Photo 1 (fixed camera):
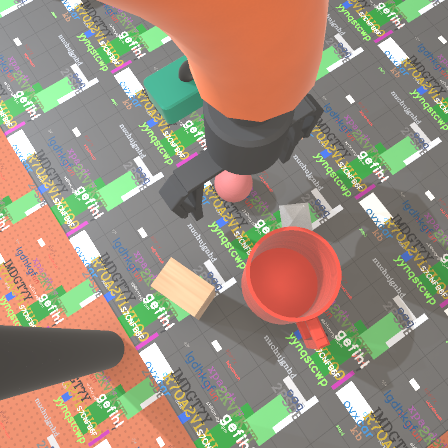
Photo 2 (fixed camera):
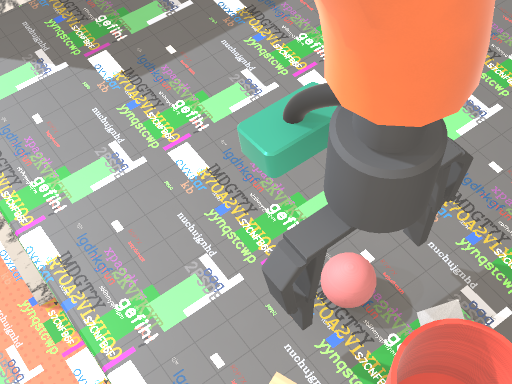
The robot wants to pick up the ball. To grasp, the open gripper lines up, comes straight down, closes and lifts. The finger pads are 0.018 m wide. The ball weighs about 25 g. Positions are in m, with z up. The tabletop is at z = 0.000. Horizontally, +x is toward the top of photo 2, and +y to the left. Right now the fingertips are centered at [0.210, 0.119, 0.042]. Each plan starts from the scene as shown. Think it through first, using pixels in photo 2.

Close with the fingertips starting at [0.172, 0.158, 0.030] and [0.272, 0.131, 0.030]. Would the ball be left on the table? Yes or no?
Open fingertips: [307, 330] and [336, 214]
Their height above the table: 0.030 m
Way in: clear.
The fingers overlap it by 0.009 m from their tips.
They meet a corner or a slope.
That's too steep for friction to hold.
Answer: Yes

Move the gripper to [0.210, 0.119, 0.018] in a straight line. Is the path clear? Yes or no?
Path of the gripper's tip: [359, 275] to [356, 290]
Height above the table: 0.042 m to 0.018 m
Nothing is in the way.
Answer: Yes
